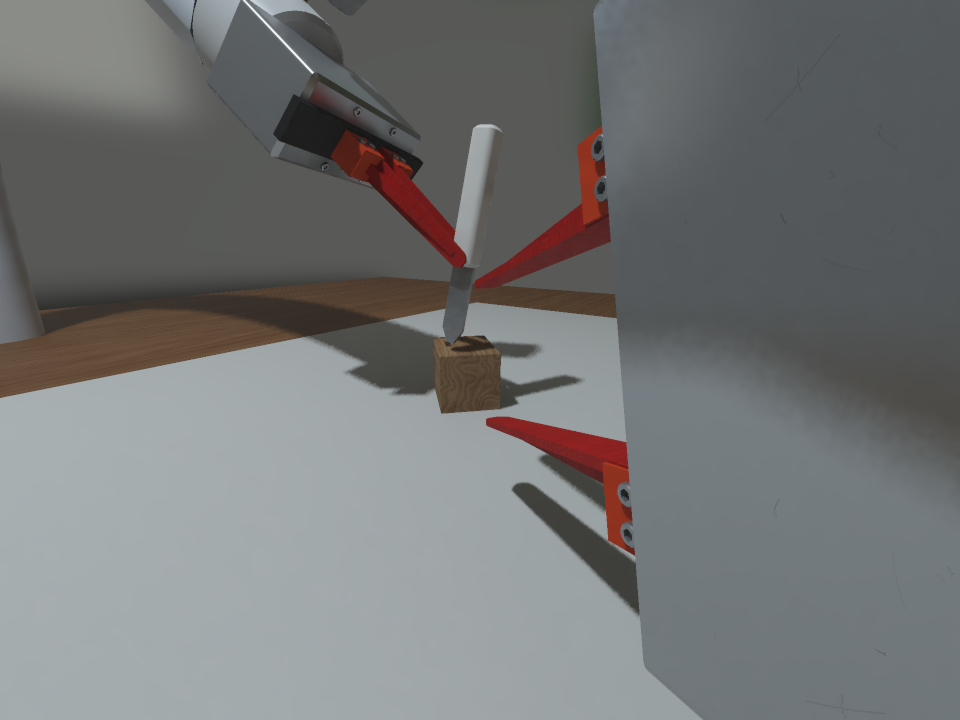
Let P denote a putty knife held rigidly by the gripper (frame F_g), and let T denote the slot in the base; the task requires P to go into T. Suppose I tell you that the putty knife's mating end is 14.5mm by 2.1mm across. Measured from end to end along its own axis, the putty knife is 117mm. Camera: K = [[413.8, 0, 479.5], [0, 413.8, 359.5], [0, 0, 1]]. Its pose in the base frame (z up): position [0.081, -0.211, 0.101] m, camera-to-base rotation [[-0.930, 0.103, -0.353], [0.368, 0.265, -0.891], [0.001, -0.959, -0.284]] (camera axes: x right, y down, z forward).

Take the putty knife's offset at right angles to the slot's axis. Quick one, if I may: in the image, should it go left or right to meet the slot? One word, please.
left
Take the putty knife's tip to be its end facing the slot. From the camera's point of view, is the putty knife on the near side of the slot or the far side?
The near side.
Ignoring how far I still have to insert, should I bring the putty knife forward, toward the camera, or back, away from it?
I should bring it back.
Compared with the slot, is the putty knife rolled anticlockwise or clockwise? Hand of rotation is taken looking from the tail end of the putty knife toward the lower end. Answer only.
anticlockwise
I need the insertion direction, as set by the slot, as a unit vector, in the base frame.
[0.00, 0.00, -1.00]
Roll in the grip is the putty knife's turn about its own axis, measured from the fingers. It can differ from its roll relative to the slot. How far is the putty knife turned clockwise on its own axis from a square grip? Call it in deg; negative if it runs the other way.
14
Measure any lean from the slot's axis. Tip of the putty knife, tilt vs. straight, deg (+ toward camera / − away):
2°
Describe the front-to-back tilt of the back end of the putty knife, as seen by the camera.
Leaning away from the camera
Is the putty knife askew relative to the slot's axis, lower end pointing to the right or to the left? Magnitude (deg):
left, 11°
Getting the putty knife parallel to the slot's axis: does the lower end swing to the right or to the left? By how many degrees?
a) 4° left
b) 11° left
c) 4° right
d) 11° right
d
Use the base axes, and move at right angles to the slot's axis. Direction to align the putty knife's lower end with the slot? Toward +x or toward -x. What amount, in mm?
-x, 4.8 mm
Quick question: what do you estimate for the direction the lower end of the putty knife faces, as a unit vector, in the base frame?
[0.19, -0.02, -0.98]
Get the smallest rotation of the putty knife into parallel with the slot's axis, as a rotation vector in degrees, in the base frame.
[1, 11, 0]
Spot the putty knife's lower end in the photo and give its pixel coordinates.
(450,342)
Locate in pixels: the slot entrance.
(448,343)
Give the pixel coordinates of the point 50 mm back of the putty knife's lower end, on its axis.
(465,256)
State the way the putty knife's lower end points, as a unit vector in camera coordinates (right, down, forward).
[-0.19, 0.96, 0.23]
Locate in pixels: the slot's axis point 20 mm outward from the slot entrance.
(447,311)
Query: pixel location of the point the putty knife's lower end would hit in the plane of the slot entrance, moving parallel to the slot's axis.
(450,351)
